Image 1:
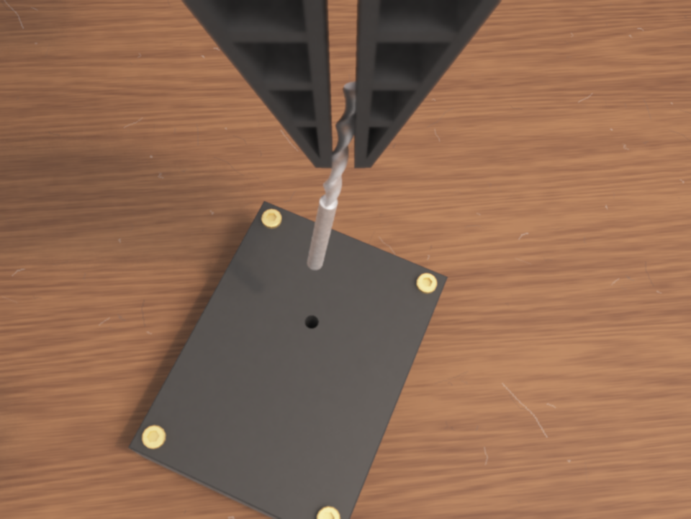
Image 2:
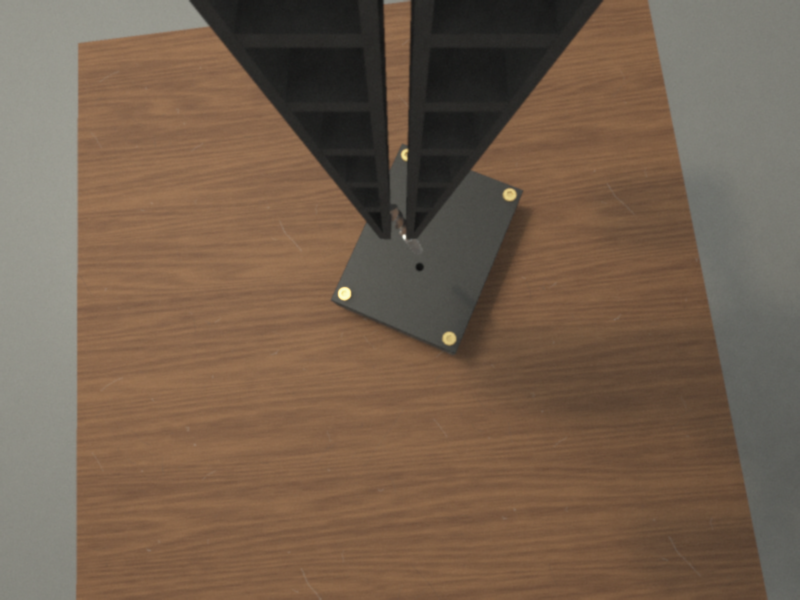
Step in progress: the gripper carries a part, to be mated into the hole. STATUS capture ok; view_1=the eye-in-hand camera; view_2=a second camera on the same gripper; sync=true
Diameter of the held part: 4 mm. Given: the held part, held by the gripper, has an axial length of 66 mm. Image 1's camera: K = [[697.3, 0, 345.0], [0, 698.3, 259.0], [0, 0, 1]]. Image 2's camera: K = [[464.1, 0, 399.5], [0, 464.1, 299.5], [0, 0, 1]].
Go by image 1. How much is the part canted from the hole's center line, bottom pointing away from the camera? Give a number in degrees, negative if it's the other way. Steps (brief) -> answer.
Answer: If it were straight, the part would be seen about 23° from end-on
It's seen about 28° from end-on
Its rear end leans 28 - 23 = 5° farther from the camera, so its bottom points closer to the camera
Answer: -5
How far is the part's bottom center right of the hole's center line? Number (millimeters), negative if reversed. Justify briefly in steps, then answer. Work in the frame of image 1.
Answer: Bottom at (314, 263), hole at (311, 321)
Gap along the axis ≈ 40.9 mm
Pushed straight in, it lands at (313, 315)
Its miss has a component of 1.8 px right
Scale that way ≈ 3.24 px/mm
Offset = 1.8 / 3.24 = 0.6 mm
Answer: 0.6
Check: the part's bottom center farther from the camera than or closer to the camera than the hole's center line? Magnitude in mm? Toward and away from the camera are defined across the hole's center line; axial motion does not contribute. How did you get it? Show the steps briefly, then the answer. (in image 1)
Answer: Image 1: bottom at (314, 263), hole at (311, 321)
Image 2: bottom at (417, 250), hole at (419, 266)
Let g be the gap along the axis, d the offset away from image 1's camera, and s the offset to the right in image 1
s ≈ 0.6 mm
In image 1 it looks 14.8 mm out along the axis: 0.31 g + 0.95 d = 14.8
In image 2 it looks 6.7 mm out along the axis: 0.21 g - 0.98 d + 0.02 s = 6.7
Solving: g = 41.4 mm, d = 2.1 mm
Answer: 2.1 mm farther
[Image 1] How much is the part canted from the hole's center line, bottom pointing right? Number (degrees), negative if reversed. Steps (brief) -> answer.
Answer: Bottom at (314, 263)
50 mm back along its center line: (341, 143)
If it were straight, that would be at (316, 161)
The difference has a component of 25.2 px right
At about 5.22 px/mm, that's 25.2 / 5.22 = 4.8 mm
Its rear end leans asin(4.8 / 50) = 6° that way, so its bottom points left
Answer: -6
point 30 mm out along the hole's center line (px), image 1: (312, 286)
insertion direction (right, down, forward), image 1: [-0.05, 0.40, 0.92]
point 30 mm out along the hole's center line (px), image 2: (419, 251)
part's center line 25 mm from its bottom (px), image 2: (409, 238)
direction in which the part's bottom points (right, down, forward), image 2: [0.14, 0.06, 0.99]
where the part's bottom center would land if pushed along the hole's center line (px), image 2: (418, 271)
